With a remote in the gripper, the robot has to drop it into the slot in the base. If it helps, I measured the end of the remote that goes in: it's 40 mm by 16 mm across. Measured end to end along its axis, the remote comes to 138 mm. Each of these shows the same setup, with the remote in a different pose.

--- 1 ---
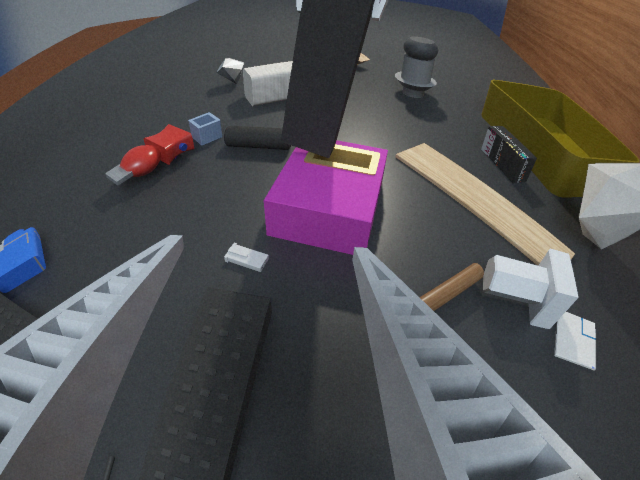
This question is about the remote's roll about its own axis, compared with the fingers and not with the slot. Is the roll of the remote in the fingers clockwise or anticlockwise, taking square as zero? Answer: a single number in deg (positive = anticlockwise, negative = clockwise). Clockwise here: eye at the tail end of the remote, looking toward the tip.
-3
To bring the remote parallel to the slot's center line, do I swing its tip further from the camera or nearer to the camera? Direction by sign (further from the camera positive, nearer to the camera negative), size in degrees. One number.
-7

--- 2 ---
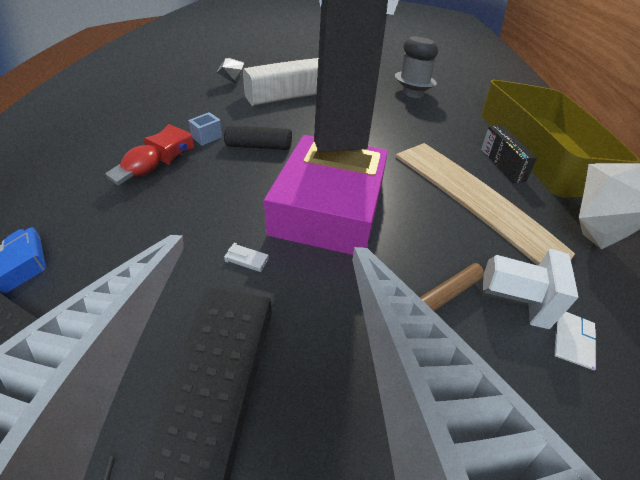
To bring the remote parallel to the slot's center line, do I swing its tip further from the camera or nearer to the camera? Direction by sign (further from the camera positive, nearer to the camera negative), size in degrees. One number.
0
